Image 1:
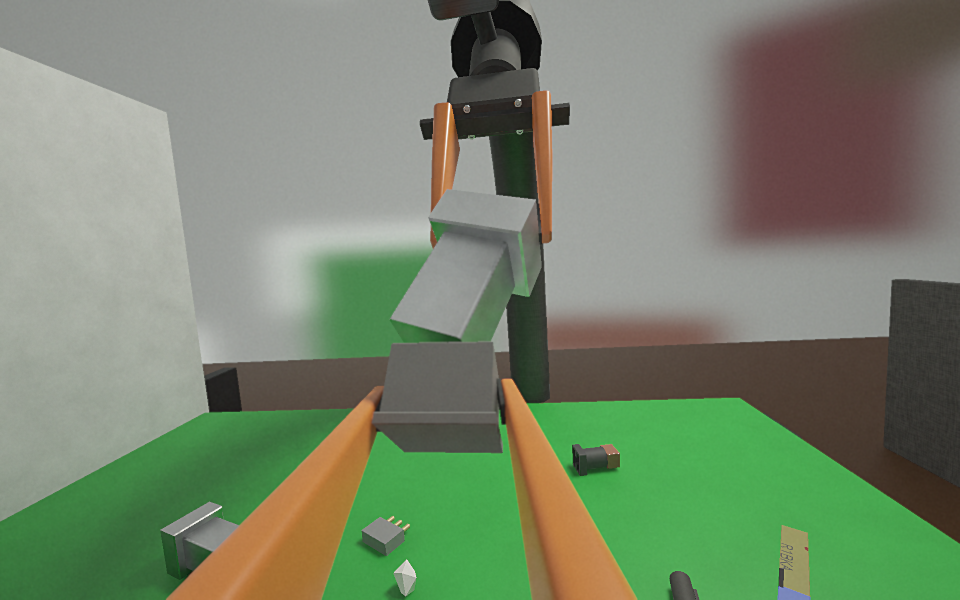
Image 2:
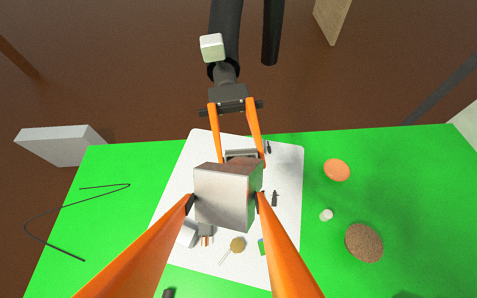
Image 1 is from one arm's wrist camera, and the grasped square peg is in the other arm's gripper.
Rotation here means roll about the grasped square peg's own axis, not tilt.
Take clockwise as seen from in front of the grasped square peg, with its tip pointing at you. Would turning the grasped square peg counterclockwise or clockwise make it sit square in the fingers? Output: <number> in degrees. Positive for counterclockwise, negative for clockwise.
-3
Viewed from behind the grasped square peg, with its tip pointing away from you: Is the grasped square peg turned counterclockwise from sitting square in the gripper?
no
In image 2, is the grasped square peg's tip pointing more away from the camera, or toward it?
away
